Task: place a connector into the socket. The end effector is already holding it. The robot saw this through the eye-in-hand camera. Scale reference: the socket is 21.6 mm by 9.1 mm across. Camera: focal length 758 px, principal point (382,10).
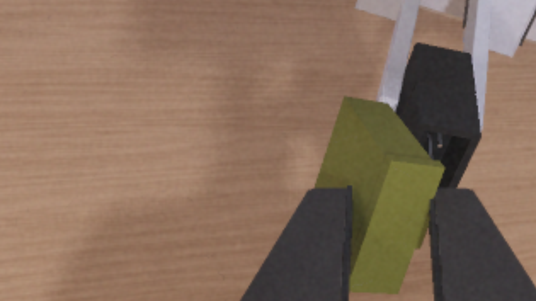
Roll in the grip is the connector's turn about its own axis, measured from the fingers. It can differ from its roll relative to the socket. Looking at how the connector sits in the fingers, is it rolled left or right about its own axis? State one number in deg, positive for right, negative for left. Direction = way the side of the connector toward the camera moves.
19
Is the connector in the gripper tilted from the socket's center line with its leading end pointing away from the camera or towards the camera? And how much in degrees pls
17 degrees away
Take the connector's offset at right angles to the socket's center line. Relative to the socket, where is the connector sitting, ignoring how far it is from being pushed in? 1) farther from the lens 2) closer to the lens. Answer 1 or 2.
2
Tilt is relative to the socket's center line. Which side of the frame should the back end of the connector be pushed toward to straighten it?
Left
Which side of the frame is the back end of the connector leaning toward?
Right
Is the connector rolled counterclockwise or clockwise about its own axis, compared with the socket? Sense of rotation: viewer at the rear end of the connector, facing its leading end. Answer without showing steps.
clockwise
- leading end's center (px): (348,151)
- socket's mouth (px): (431,172)
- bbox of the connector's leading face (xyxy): [309, 95, 387, 204]
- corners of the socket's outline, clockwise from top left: (424,130), (471,139), (437,210), (393,202)
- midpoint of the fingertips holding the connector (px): (390,198)
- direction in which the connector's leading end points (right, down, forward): [-0.33, -0.33, 0.88]
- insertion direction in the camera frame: [0.01, -0.61, 0.79]
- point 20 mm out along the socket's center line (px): (435,262)
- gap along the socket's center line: 5 mm
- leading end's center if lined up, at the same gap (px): (432,194)
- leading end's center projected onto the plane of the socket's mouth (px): (349,129)
